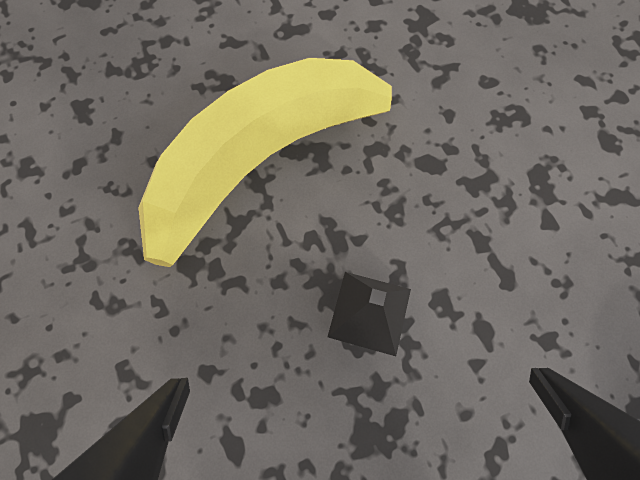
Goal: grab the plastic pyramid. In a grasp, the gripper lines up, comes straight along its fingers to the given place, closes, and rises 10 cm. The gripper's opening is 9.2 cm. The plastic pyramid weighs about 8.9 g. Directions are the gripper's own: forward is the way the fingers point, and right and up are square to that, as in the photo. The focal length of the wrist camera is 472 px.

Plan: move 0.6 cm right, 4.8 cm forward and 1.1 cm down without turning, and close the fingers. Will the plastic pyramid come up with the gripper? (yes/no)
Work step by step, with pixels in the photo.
Open fingertips: (241, 325) and (488, 318)
Their height above the table: 1.7 cm
Way in: clear.
The fingers overlap it by 0.4 cm from their tips.
They meet a corner or a slope.
That's too steep for friction to hold.
Answer: no

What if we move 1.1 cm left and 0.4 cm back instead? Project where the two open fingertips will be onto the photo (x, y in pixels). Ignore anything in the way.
(143, 396) and (495, 386)

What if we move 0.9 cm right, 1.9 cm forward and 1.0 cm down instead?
(235, 371) and (526, 363)

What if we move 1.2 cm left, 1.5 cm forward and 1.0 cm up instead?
(156, 324) and (471, 316)

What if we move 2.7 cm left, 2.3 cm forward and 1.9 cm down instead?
(132, 387) and (410, 379)

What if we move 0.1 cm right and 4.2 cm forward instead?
(220, 307) and (480, 300)

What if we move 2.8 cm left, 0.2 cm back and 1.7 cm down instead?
(94, 442) and (423, 432)
